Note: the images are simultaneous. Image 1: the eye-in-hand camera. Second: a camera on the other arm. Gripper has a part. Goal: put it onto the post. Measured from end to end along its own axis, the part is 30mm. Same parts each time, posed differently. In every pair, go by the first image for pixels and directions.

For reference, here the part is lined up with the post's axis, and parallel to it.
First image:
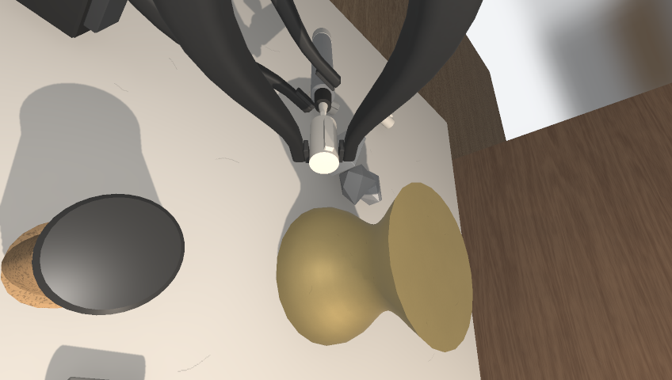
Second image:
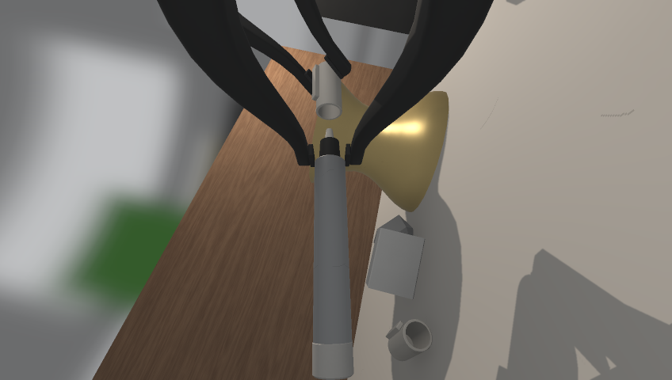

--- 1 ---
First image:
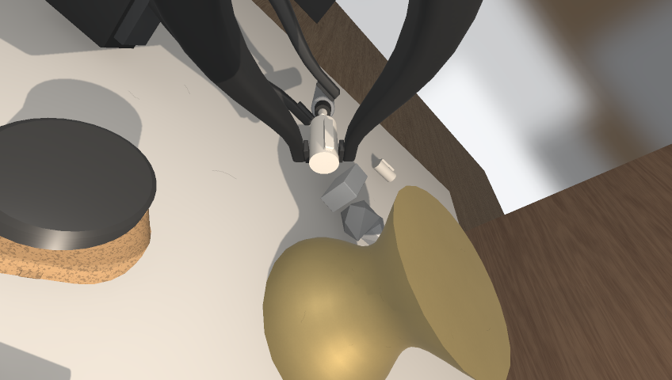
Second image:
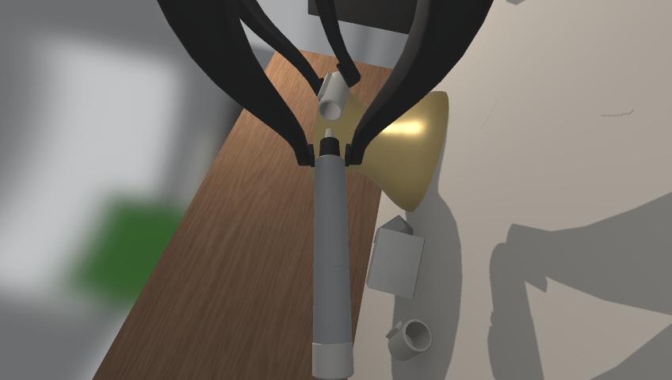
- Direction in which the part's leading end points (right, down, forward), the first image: [-0.04, -0.75, 0.65]
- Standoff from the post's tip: 13.9 mm

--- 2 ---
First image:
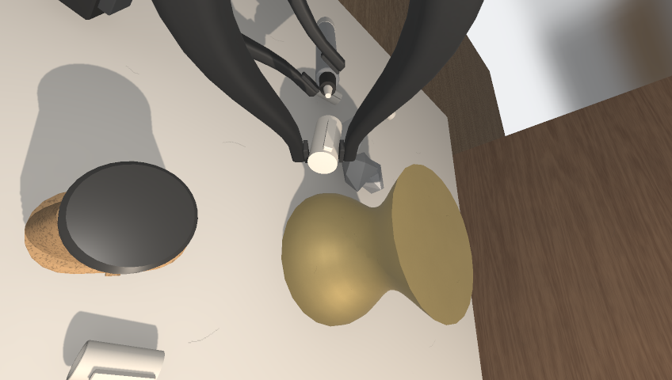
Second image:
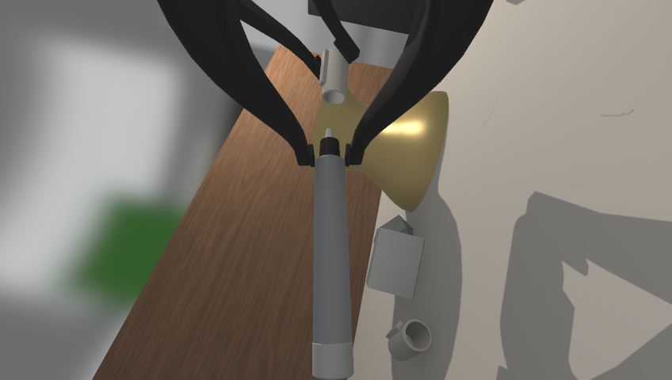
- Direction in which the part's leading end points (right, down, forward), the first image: [0.09, -0.75, 0.66]
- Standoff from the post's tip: 24.4 mm

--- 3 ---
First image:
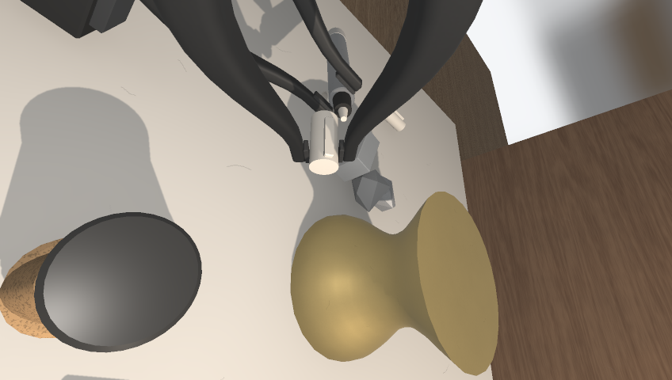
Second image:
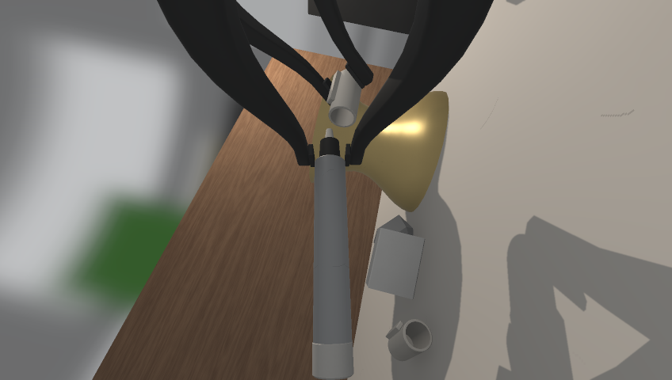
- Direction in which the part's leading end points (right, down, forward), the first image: [-0.01, -0.89, 0.46]
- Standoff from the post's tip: 1.8 mm
